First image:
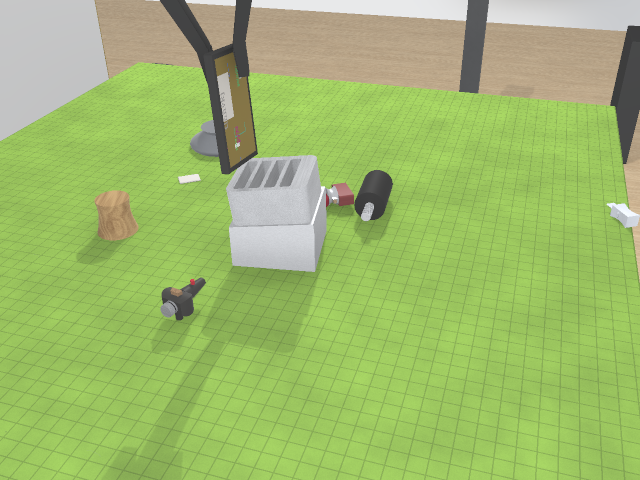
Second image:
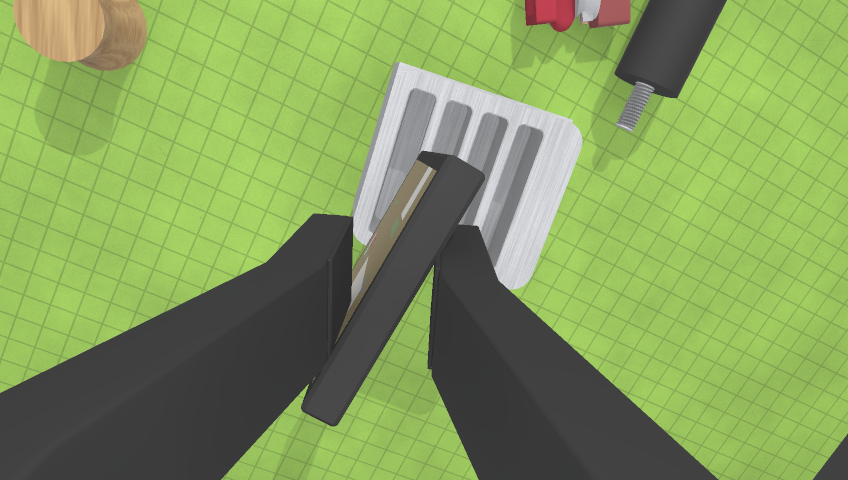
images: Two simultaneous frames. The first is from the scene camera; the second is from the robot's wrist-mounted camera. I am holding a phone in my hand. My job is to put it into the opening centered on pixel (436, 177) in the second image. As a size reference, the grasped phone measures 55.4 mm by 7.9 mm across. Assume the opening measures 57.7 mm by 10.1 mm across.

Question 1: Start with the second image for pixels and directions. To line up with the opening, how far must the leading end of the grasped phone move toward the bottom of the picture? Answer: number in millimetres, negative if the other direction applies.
-13
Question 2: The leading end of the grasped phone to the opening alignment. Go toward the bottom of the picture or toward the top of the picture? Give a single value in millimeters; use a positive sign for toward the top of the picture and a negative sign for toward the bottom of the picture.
+13
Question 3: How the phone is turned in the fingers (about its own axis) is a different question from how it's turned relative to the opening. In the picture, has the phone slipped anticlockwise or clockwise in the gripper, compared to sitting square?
clockwise
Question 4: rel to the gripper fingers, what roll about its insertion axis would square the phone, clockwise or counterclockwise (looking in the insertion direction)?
counterclockwise
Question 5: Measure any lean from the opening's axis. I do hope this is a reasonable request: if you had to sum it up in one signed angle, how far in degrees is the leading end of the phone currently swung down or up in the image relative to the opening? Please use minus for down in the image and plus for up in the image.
-5°
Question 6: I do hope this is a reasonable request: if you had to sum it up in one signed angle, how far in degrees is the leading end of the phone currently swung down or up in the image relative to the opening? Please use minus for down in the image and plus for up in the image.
-5°
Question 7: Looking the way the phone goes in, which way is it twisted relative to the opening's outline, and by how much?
Clockwise, 13°
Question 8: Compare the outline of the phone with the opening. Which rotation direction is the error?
Clockwise
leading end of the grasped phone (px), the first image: [240, 164]
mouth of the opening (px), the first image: [260, 173]
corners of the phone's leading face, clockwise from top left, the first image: [222, 174], [251, 154], [257, 154], [228, 174]
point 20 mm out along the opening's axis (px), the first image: [256, 153]
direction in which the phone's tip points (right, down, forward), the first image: [0.08, 0.90, 0.42]
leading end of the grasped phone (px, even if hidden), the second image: [392, 222]
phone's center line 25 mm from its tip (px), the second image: [392, 233]
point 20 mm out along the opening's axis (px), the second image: [437, 185]
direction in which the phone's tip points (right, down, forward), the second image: [-0.05, -0.16, 0.99]
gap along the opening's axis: 19 mm
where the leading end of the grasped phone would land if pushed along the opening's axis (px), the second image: [395, 211]
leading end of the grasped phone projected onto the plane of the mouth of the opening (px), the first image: [244, 182]
